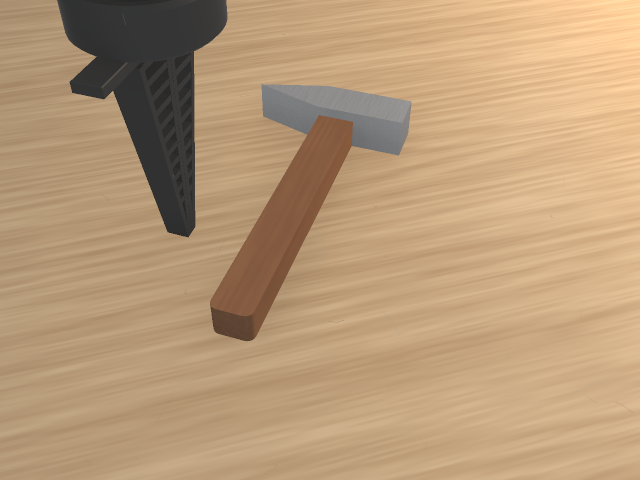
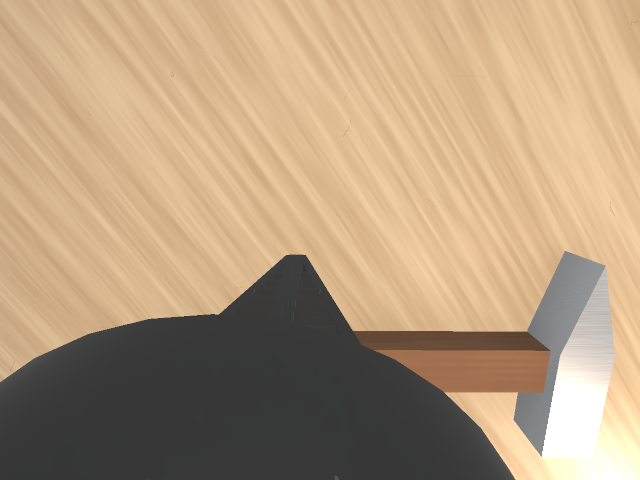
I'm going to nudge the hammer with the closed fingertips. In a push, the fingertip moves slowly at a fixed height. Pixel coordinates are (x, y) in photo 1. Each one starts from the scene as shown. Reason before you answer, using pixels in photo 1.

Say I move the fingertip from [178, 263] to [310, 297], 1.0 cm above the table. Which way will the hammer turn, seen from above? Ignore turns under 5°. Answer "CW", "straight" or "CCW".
Center of mass: [341, 125]
Looking along the push, its line passes 14.9 cm right of the center of mass.
Pushing on the right turns it counterclockwise.
Answer: CCW

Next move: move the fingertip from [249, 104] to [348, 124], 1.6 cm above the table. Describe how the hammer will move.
Center of mass: [341, 125]
Looking along the push, its line passes 0.1 cm right of the center of mass.
That leaves almost no lever to turn it.
Answer: It slides along with almost no turn.

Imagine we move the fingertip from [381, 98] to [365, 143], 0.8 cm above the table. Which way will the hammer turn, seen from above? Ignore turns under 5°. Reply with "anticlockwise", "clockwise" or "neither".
Center of mass: [341, 125]
Looking along the push, its line passes 1.8 cm left of the center of mass.
Pushing on the left turns it clockwise.
Answer: clockwise

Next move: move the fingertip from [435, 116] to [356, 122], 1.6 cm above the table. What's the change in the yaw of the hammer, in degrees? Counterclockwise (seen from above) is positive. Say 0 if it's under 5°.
Center of mass: [341, 125]
Looking along the push, its line passes 0.3 cm left of the center of mass.
That leaves almost no lever to turn it.
Answer: 0

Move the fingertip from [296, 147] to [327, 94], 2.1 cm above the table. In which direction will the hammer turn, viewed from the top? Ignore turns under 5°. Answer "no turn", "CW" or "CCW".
Center of mass: [341, 125]
Looking along the push, its line passes 1.7 cm left of the center of mass.
Pushing on the left turns it clockwise.
Answer: CW

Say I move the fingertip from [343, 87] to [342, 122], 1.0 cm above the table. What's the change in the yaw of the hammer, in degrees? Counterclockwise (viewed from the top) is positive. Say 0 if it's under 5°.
Center of mass: [341, 125]
Looking along the push, its line passes 0.1 cm left of the center of mass.
That leaves almost no lever to turn it.
Answer: 0
